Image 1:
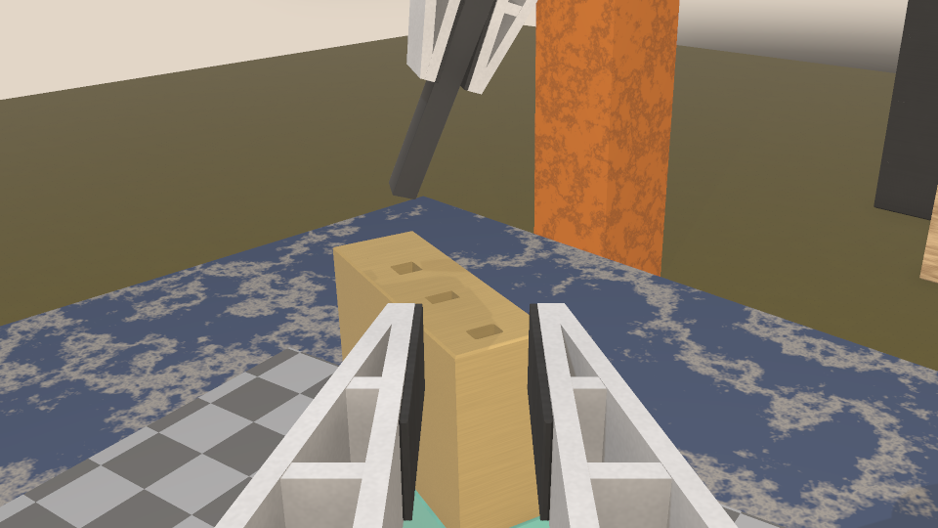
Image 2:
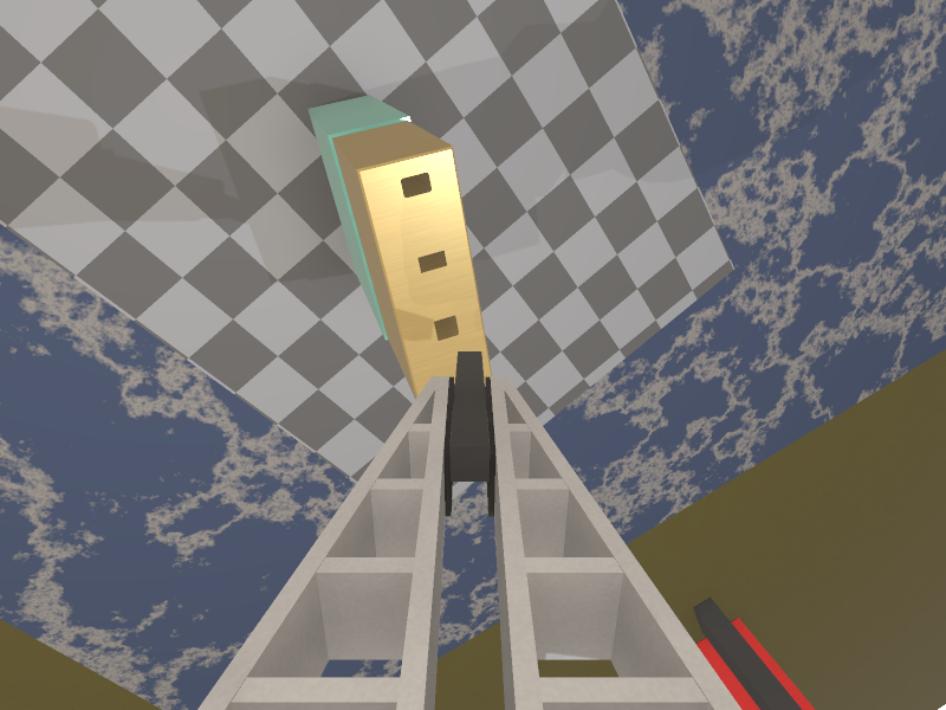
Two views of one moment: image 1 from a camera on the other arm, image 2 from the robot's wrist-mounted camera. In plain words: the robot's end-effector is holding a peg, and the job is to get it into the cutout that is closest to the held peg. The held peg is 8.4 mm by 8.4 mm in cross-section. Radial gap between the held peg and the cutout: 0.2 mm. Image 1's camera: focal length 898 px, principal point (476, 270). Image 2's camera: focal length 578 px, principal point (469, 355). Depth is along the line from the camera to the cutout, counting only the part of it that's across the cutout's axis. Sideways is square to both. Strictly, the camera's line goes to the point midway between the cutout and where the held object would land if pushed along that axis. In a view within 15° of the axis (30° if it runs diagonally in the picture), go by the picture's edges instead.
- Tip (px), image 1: (402, 191)
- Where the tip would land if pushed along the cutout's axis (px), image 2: (446, 328)
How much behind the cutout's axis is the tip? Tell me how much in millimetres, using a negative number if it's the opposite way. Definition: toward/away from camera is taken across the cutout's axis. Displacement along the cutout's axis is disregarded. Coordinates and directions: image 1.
0.0
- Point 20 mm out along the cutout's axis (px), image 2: (462, 352)
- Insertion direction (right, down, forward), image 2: [-0.32, -0.46, 0.83]
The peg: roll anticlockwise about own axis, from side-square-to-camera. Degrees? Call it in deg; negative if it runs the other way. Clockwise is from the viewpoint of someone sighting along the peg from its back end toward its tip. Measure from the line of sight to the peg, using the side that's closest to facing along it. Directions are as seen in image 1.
+20.7
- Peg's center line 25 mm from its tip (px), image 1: (426, 126)
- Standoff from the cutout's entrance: 28.1 mm
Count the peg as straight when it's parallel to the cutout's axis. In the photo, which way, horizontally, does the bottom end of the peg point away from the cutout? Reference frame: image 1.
Left
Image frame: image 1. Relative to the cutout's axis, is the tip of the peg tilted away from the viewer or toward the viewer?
Away
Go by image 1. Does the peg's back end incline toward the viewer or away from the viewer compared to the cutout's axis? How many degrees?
11.3° toward
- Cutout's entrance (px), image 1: (406, 268)
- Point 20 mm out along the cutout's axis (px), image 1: (403, 214)
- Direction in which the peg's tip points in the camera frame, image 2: [0.00, -0.24, 0.97]
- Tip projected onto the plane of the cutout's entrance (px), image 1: (406, 268)
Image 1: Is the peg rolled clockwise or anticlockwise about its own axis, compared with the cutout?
Clockwise
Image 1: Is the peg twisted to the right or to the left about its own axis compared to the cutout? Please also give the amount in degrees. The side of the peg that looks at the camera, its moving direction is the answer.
12.3° left
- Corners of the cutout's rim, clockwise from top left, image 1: (389, 266), (412, 261), (423, 269), (399, 275)
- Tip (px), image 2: (469, 362)
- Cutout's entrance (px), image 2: (446, 328)
